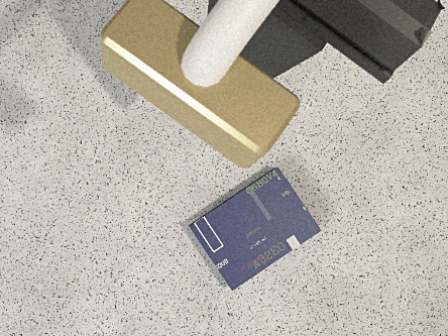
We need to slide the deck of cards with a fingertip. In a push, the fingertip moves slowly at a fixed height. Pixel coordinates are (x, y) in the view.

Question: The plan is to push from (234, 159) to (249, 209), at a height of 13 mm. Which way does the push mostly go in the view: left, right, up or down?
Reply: down

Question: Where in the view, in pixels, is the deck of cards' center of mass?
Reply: (253, 227)

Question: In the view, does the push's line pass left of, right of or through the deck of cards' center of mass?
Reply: Through it

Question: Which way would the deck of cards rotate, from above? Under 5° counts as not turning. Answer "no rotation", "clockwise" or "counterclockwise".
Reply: no rotation
